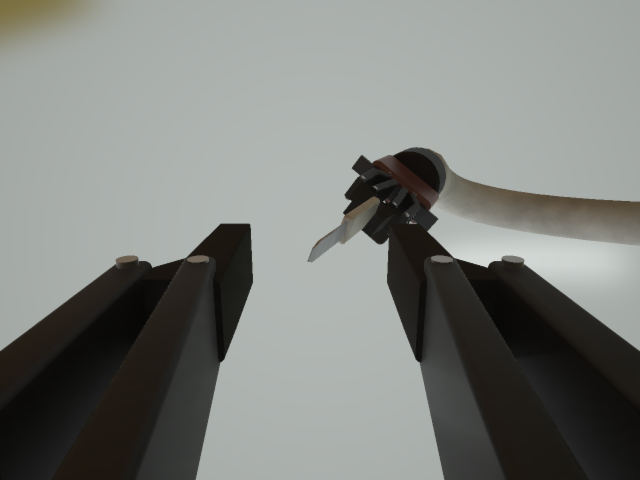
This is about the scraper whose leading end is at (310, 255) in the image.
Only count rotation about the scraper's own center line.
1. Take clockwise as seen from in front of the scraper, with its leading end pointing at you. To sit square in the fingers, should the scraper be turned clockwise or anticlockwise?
Clockwise
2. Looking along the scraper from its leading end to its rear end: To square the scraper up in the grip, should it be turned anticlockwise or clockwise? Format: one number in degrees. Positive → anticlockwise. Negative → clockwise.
-15
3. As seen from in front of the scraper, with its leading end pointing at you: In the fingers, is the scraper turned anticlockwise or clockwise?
Anticlockwise
